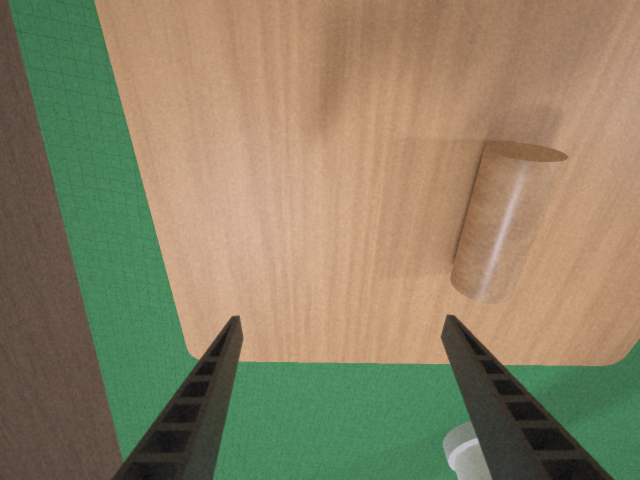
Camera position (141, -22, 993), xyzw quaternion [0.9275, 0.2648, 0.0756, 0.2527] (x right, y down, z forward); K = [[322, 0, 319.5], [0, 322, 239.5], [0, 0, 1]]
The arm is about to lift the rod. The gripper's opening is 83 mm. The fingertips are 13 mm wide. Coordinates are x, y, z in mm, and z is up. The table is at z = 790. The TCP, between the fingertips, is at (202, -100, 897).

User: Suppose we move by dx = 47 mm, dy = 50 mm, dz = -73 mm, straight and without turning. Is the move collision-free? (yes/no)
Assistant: no

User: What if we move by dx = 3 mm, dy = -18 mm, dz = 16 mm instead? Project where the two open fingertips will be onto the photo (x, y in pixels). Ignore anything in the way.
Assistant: (221, 388) and (430, 387)

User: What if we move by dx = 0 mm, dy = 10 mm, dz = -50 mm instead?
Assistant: (268, 246) and (424, 245)
